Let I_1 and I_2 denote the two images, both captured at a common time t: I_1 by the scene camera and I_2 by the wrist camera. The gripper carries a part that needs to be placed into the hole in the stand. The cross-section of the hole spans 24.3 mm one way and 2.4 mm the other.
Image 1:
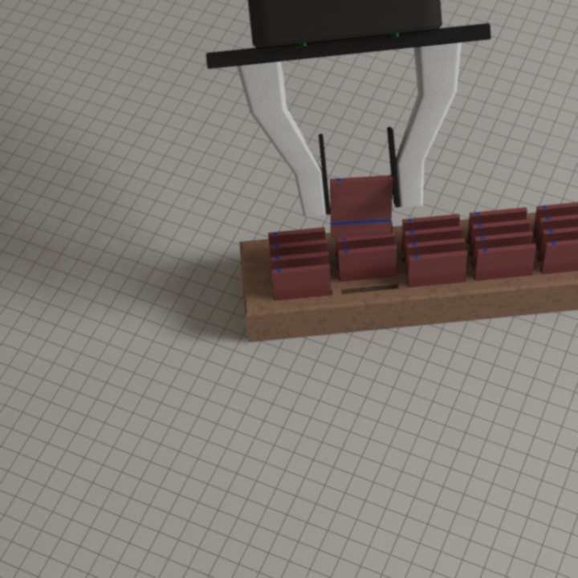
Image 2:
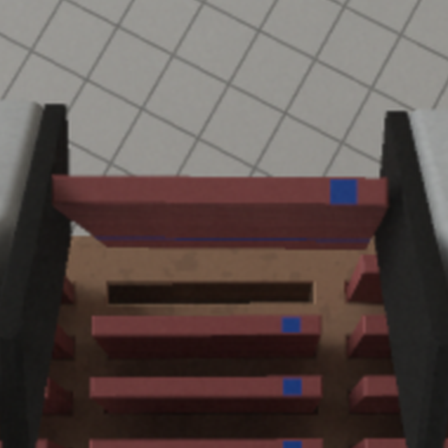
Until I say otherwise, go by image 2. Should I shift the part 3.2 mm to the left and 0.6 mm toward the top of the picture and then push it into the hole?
Not yet. Swing the part's tail end 5 degrees toward the top of the picture, pivoting on its bottom. Then make that move, and slide it straight in.
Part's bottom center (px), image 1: (360, 235)
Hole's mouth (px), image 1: (369, 288)
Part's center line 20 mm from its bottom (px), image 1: (361, 200)
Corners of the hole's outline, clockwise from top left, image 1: (340, 289), (397, 283), (398, 288), (341, 293)
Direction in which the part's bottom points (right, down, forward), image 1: [0.03, 0.65, 0.76]
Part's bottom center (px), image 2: (236, 237)
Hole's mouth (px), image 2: (210, 293)
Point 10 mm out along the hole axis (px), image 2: (208, 279)
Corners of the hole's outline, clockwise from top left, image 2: (108, 283), (313, 282), (313, 302), (107, 303)
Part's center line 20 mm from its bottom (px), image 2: (226, 211)
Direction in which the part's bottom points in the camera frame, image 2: [0.04, 0.11, 0.99]
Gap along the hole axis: 36.9 mm
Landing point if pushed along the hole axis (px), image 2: (237, 298)
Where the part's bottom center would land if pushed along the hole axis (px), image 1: (361, 288)
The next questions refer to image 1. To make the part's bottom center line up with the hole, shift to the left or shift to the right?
Right
